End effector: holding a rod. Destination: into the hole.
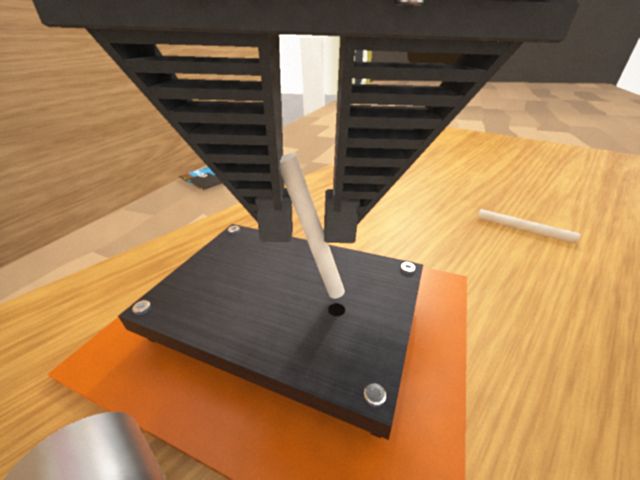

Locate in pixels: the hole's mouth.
x=336, y=309
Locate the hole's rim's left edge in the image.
x=327, y=309
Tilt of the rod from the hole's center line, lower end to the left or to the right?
right
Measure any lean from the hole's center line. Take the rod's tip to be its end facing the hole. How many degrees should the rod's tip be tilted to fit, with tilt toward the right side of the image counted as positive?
-15°
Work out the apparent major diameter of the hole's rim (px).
18 px
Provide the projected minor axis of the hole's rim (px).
14 px
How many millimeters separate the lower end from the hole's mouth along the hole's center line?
3.6 mm
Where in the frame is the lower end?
x=336, y=292
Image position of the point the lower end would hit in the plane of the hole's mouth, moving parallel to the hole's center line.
x=336, y=299
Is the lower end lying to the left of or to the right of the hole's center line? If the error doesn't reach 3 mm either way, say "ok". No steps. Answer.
ok
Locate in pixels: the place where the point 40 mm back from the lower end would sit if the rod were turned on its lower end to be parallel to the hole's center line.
x=336, y=184
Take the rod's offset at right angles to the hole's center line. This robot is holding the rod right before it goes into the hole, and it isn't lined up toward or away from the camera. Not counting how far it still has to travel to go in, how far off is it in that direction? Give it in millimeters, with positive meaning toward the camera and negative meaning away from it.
-4.6 mm
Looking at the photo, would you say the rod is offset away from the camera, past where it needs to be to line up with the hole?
Yes
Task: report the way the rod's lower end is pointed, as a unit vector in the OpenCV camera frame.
[0.29, 0.79, 0.53]
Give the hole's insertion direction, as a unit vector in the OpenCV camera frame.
[0.03, 0.82, 0.57]
